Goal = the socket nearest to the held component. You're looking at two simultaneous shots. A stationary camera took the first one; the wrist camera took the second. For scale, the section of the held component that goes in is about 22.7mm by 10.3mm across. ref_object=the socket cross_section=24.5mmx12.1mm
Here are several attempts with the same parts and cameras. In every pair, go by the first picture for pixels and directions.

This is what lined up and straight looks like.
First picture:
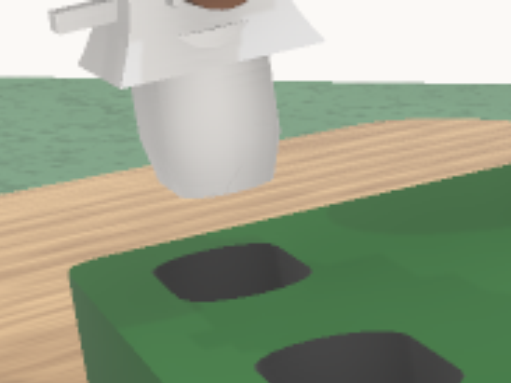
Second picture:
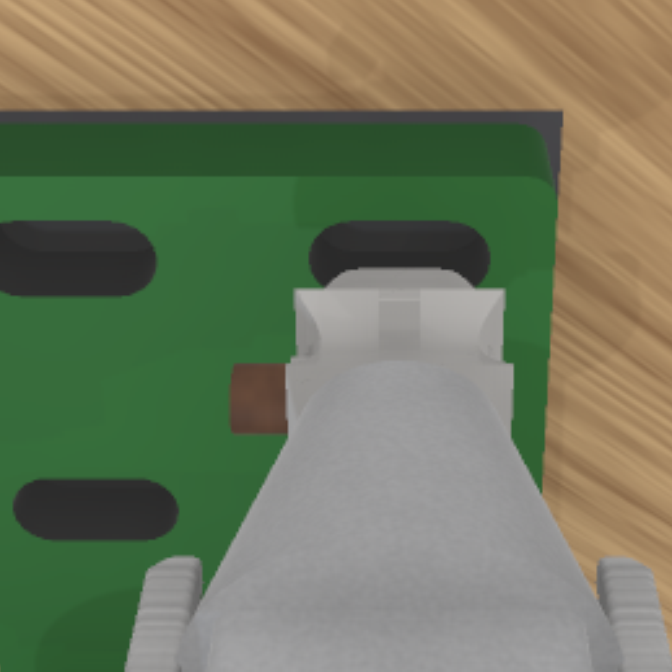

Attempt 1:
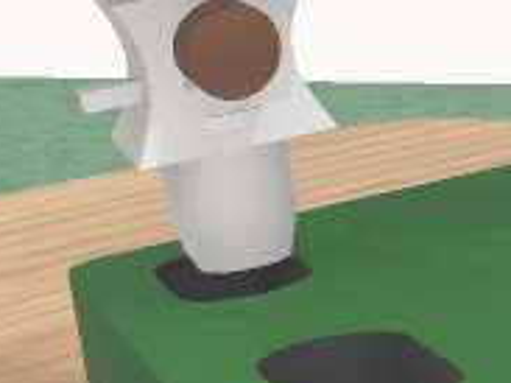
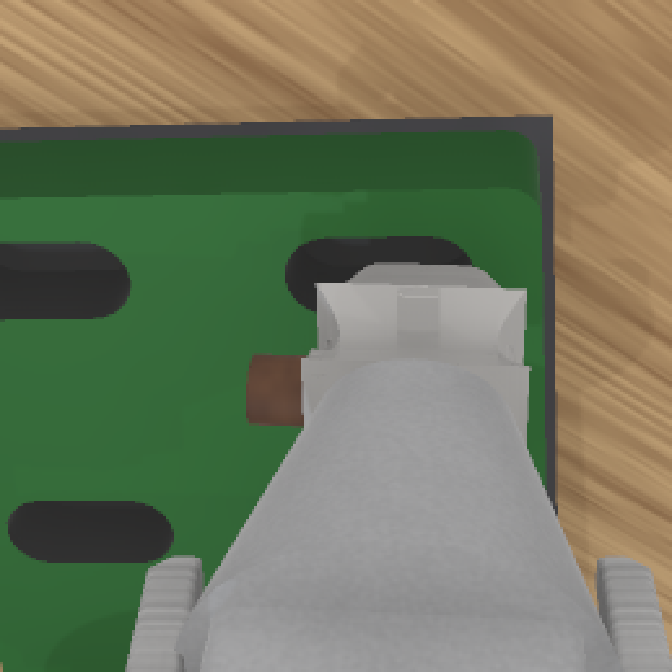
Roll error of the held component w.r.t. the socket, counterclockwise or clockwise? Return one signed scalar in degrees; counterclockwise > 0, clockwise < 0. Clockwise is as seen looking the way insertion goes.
-3
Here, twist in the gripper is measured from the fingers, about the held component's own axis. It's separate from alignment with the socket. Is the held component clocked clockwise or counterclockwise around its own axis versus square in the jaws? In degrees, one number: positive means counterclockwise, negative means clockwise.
0
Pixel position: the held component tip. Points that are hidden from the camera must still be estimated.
(236, 251)

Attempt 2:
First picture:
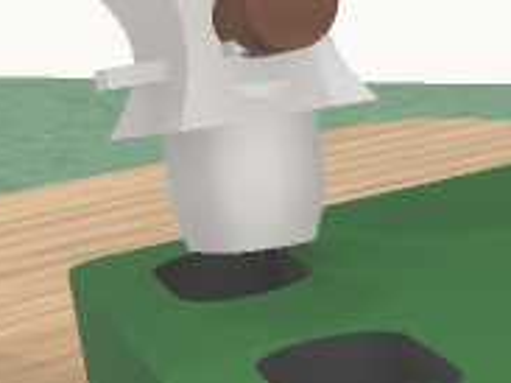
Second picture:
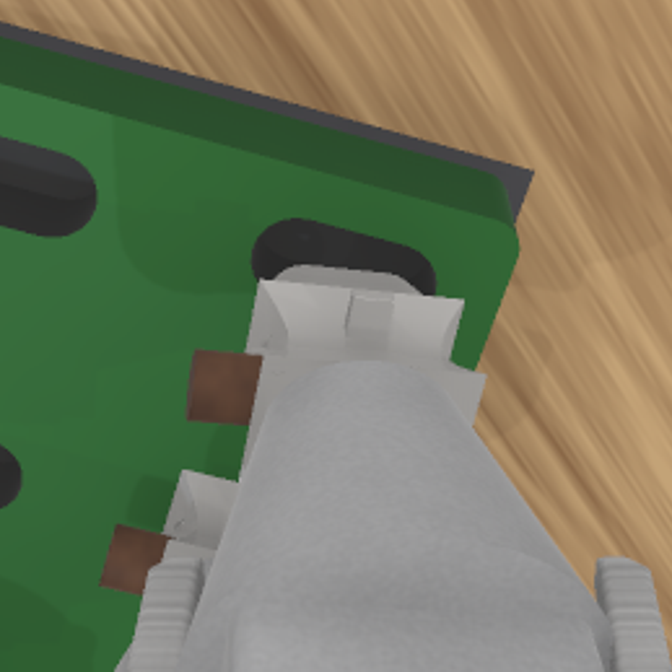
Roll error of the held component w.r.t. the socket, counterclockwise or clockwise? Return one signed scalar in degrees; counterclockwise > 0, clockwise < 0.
6
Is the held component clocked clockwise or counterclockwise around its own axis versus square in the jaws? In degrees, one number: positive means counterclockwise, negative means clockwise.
-12
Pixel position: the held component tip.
(251, 245)

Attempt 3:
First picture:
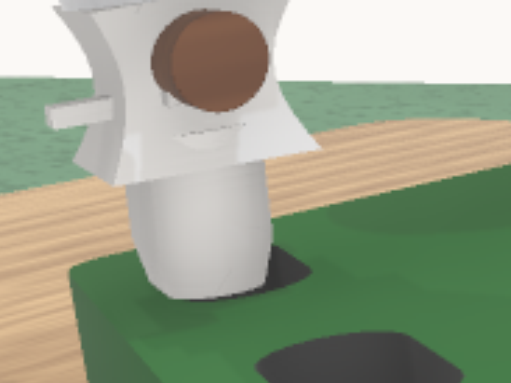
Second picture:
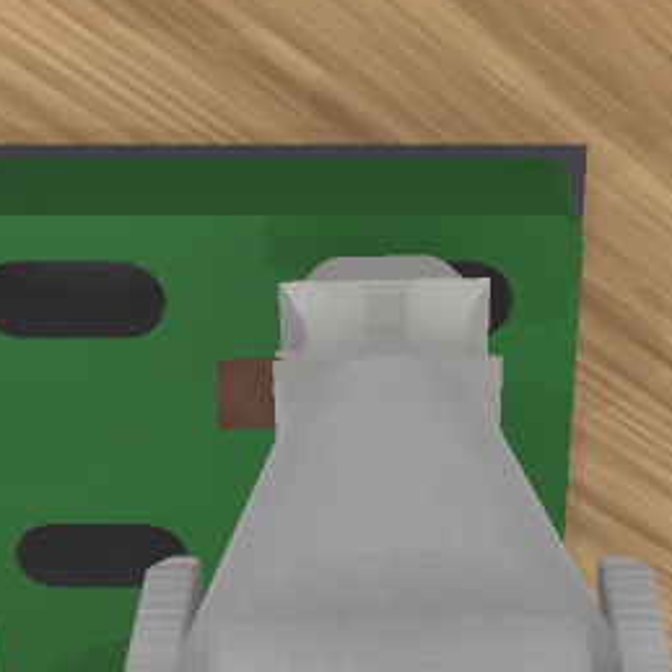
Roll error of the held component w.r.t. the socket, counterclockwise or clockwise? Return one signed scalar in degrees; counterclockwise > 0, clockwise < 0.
0
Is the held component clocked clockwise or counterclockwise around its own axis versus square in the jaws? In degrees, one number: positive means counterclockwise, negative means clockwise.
0
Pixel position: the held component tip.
(205, 281)

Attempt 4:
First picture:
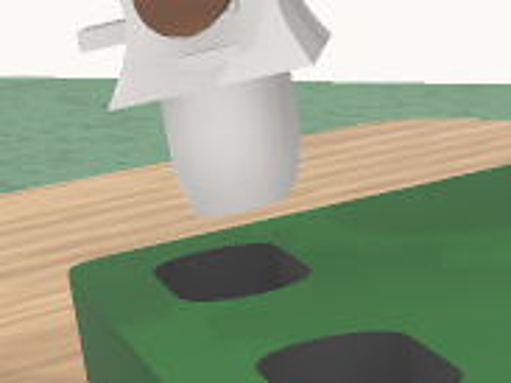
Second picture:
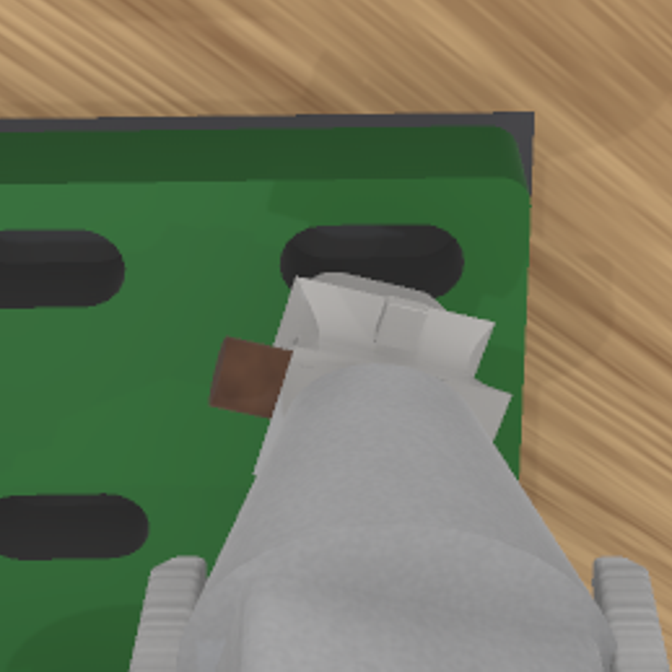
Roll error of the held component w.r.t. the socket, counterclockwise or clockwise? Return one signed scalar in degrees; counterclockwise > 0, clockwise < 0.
-17
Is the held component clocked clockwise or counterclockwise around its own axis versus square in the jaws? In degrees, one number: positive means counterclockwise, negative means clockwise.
-17
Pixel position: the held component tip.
(247, 195)

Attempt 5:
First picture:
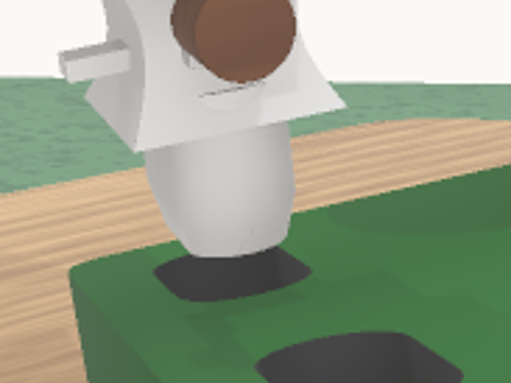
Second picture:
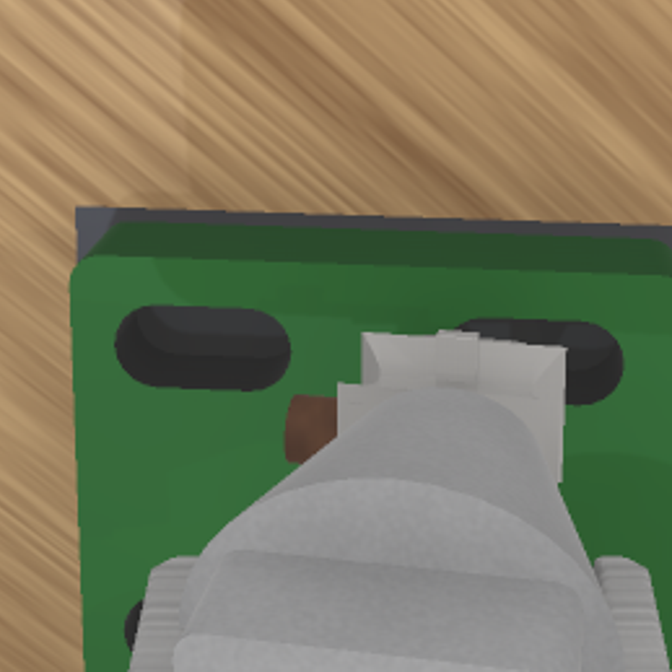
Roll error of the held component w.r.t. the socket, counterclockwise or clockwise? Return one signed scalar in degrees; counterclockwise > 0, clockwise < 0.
0
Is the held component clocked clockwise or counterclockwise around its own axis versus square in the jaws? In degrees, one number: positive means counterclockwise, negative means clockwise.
0
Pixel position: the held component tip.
(224, 228)
